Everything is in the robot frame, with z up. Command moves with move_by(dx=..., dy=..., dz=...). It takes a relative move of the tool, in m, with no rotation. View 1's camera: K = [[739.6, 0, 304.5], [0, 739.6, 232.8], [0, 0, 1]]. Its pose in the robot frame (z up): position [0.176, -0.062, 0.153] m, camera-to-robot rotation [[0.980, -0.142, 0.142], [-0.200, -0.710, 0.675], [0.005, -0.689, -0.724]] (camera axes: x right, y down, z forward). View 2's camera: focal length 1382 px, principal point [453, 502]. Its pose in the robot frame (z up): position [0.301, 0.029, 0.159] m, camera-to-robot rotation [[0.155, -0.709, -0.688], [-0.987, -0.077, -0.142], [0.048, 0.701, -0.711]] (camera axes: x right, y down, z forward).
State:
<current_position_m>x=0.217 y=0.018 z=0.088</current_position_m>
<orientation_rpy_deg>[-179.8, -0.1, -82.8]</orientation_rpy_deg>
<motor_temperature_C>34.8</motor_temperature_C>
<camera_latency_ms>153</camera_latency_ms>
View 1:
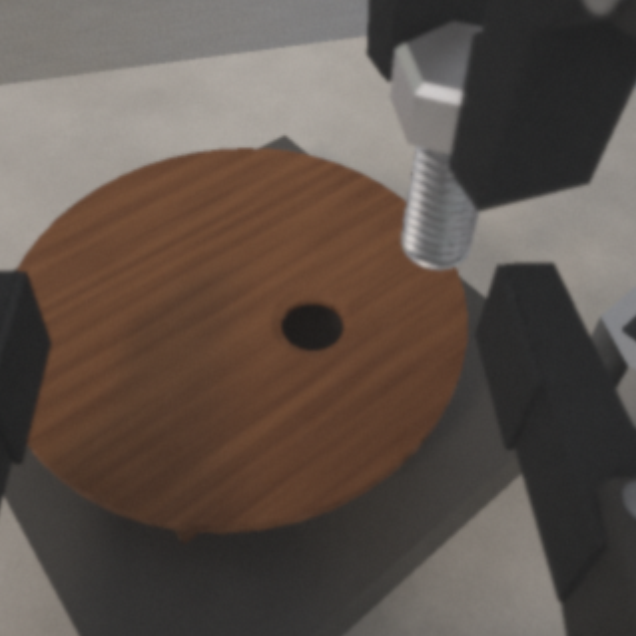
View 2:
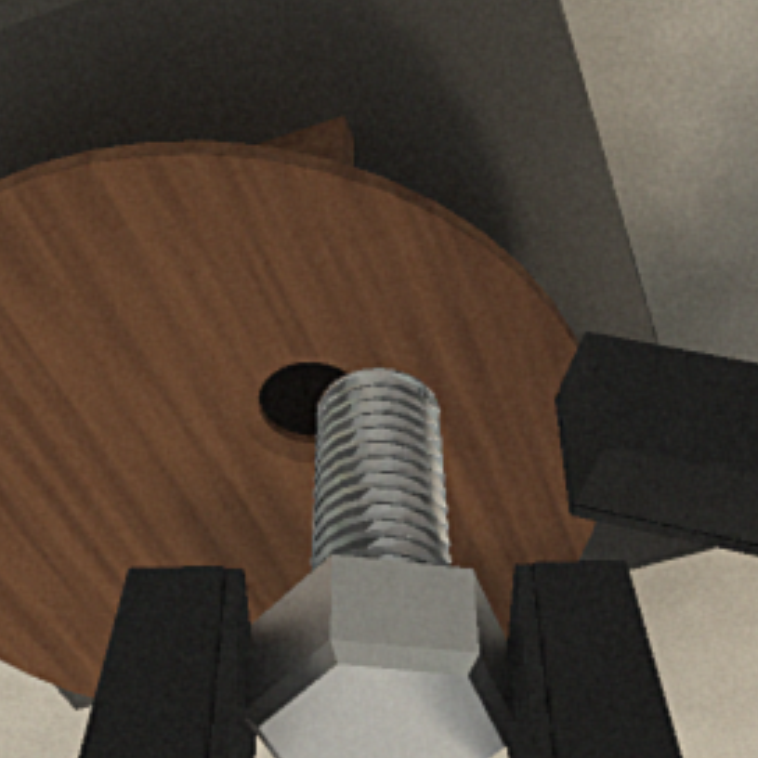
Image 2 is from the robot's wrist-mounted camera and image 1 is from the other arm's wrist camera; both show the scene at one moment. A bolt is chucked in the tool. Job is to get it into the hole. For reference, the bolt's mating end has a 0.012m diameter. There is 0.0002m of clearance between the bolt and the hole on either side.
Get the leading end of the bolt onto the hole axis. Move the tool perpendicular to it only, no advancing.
move_by(dx=-0.020, dy=0.005, dz=0.000)
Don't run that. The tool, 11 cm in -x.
move_by(dx=-0.110, dy=0.000, dz=0.000)
